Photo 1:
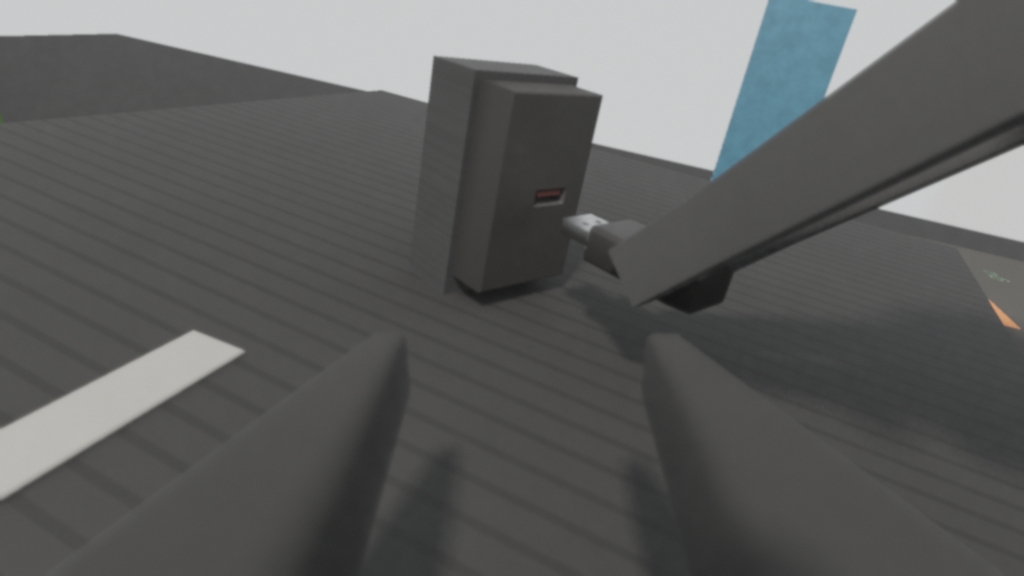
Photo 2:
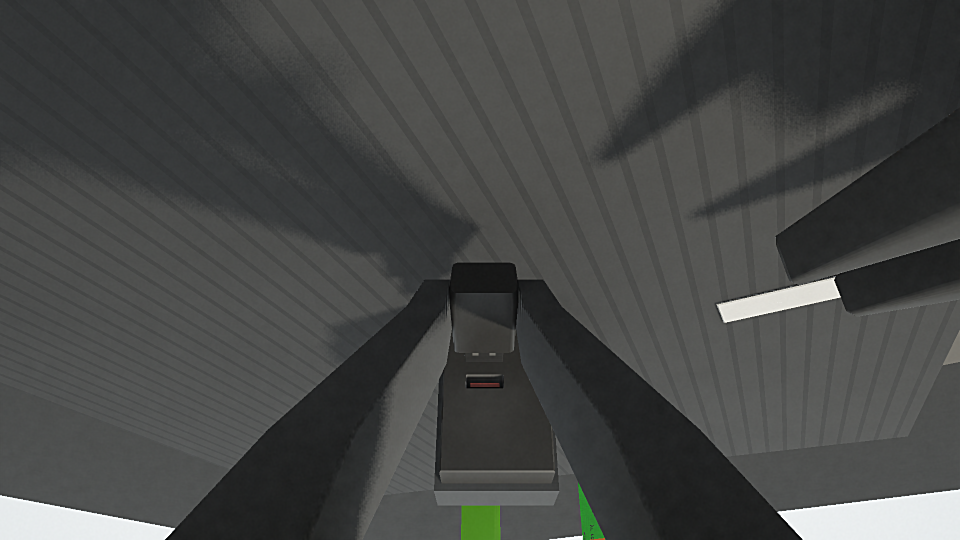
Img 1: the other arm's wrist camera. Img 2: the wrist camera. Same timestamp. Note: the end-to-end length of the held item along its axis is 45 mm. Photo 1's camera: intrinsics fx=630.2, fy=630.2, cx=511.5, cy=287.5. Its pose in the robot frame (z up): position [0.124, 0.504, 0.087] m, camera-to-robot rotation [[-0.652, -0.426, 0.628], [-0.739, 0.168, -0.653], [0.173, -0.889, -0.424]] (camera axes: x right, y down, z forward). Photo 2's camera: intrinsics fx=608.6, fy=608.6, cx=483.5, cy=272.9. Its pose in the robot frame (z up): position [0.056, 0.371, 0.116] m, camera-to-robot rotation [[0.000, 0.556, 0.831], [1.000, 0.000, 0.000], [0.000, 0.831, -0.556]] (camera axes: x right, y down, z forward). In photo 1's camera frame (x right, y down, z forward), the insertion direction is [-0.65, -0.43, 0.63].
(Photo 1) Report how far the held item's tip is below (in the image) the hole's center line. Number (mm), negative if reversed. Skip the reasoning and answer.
3.4
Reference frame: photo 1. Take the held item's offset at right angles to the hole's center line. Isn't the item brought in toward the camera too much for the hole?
No
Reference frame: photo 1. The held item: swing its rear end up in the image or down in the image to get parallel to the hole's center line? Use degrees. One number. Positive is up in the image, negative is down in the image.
0
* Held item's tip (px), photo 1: [575, 223]
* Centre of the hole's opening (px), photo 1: [550, 197]
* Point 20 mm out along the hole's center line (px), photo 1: [600, 221]
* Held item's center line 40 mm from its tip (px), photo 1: [692, 282]
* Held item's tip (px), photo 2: [483, 355]
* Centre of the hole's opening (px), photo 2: [484, 381]
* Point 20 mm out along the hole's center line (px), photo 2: [484, 354]
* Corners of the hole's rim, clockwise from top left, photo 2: [465, 374], [503, 374], [503, 388], [465, 388]
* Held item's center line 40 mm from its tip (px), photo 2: [483, 289]
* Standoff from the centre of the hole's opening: 11.3 mm
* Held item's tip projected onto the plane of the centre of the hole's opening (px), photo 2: [483, 370]
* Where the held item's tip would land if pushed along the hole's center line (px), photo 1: [548, 209]
